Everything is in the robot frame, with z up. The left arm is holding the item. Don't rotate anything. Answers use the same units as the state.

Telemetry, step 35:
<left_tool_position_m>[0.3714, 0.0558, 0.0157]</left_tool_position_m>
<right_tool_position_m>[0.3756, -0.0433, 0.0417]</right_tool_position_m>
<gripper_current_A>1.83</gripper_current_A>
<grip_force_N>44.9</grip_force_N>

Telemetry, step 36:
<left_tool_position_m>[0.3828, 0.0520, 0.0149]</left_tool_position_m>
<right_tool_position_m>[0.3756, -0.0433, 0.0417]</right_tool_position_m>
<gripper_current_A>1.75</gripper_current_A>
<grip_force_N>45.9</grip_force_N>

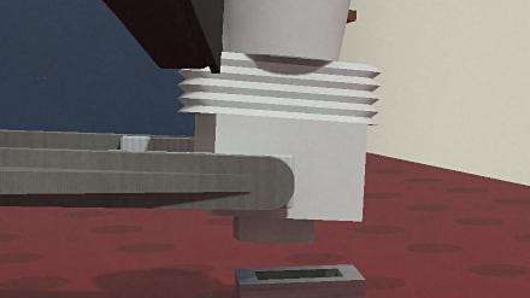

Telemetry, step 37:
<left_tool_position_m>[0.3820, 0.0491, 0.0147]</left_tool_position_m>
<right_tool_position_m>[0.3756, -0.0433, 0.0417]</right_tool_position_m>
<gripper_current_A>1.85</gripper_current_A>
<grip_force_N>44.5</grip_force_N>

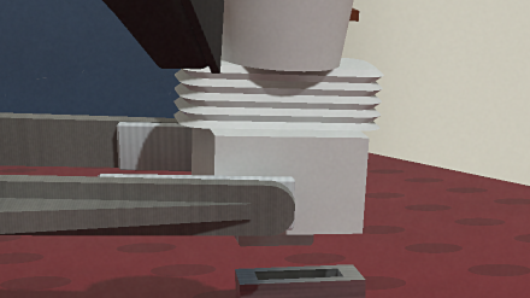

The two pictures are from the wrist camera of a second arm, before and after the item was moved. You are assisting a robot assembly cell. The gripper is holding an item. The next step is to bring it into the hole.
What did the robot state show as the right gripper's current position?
[0.3756, -0.0433, 0.0417]
